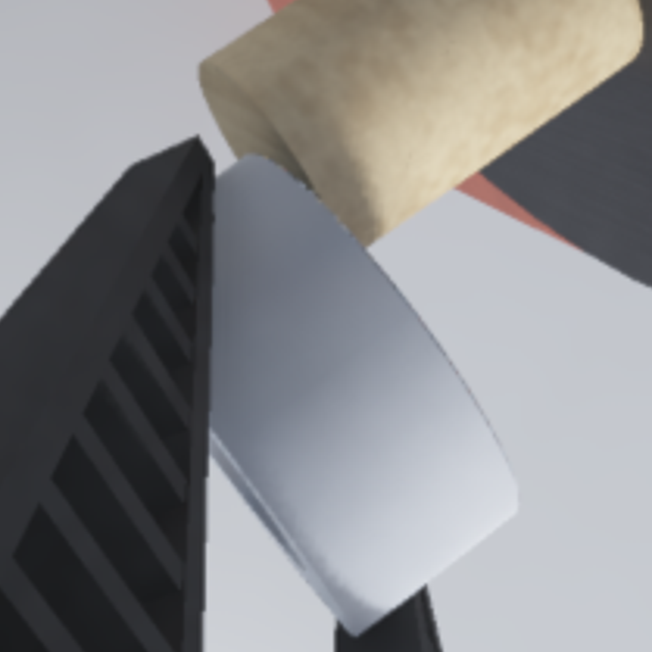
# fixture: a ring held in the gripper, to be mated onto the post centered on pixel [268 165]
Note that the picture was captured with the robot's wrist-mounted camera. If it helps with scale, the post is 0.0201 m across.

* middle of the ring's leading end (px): (379, 334)
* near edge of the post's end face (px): (286, 142)
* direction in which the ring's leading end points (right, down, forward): [0.80, -0.58, 0.14]
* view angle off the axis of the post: 78°
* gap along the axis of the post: 0.8 mm
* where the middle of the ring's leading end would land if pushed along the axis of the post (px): (387, 329)
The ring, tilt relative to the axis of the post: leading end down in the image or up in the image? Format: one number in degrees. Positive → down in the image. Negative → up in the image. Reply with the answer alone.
-1
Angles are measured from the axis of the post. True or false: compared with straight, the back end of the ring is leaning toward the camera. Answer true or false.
false
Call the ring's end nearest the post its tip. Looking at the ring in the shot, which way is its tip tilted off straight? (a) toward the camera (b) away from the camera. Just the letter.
a
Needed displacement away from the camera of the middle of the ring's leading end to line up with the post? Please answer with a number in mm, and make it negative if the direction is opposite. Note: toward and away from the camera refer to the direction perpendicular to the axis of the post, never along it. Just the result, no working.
1.6
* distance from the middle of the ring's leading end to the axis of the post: 16.3 mm
